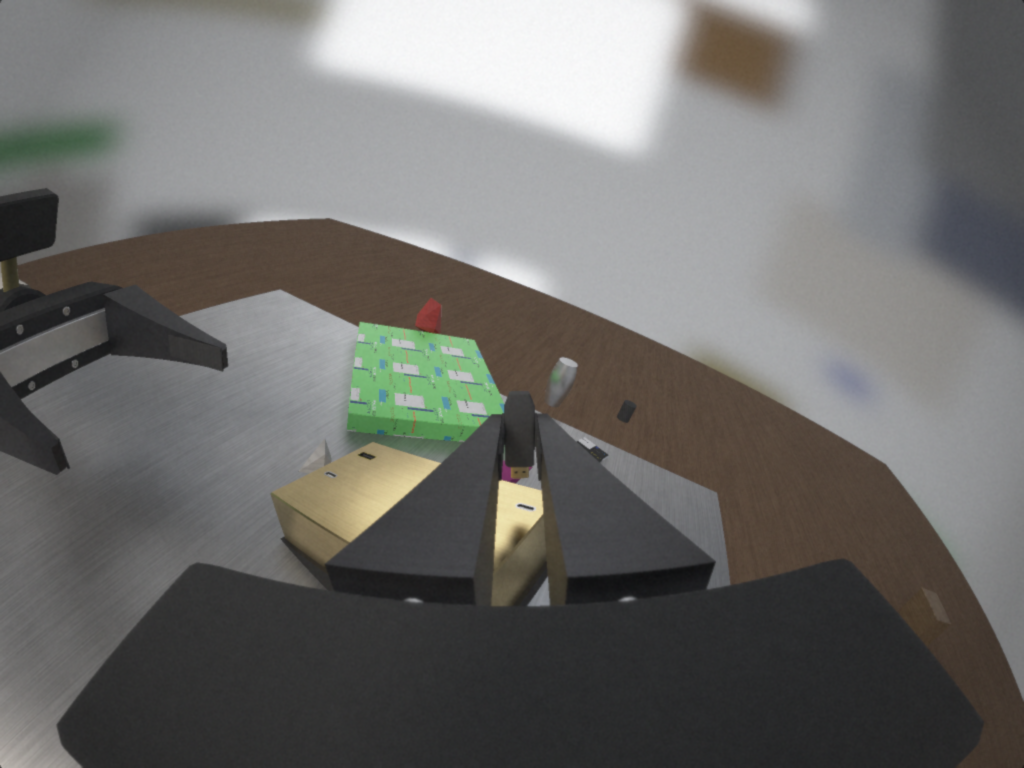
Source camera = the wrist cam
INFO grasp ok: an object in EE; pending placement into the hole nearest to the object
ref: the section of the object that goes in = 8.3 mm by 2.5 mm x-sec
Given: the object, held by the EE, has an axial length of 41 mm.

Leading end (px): (520, 477)
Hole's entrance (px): (525, 507)
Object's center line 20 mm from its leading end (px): (519, 437)
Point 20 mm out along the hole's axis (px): (525, 470)
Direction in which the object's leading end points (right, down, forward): [0.02, 0.96, 0.28]
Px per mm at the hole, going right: 2.2
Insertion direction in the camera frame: [0.02, 0.96, 0.28]
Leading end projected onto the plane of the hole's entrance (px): (520, 502)
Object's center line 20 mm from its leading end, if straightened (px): (519, 437)
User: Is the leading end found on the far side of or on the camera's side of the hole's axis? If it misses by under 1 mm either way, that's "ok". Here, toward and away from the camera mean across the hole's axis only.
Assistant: Far side
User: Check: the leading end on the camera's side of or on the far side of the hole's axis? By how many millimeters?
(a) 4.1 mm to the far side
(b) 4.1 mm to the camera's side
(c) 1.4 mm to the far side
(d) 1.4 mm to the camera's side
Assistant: a
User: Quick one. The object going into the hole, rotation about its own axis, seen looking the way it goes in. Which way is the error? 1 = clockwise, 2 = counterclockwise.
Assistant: 2
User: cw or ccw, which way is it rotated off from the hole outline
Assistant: ccw
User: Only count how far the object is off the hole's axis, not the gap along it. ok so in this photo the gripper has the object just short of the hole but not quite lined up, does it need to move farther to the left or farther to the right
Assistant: farther to the right
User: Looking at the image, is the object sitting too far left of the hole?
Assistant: Yes
